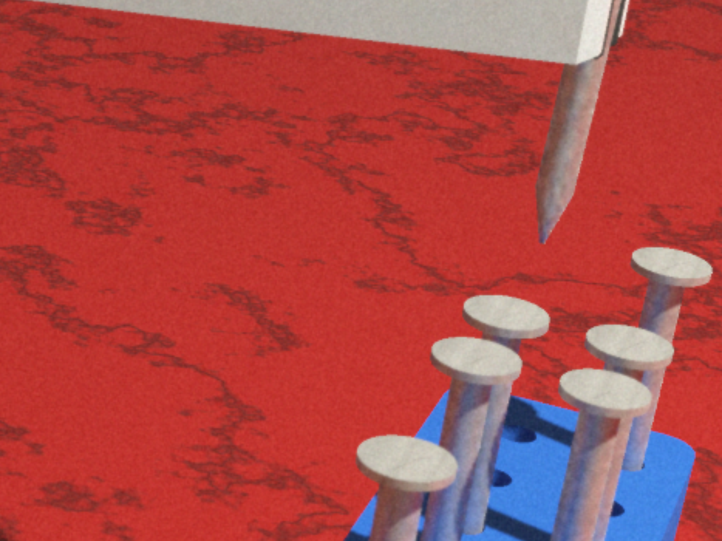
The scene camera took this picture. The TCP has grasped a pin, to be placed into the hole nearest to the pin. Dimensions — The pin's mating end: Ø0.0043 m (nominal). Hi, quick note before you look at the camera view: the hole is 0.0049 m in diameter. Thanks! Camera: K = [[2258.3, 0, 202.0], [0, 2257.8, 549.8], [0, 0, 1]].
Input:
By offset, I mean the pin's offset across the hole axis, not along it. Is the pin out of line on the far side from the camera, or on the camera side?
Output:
On the camera side, 0.6 mm.
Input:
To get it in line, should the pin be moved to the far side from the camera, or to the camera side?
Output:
To the far side from the camera, 0.6 mm.
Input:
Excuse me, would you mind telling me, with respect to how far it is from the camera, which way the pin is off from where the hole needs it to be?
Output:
Too near the camera
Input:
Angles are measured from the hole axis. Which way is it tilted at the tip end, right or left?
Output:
left
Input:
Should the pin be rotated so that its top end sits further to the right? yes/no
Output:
no
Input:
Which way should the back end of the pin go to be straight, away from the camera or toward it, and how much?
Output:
Away from the camera, 5 degrees.
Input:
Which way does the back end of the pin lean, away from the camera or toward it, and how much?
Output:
Toward the camera, 5 degrees.
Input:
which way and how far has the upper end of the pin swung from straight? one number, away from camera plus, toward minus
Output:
-5°
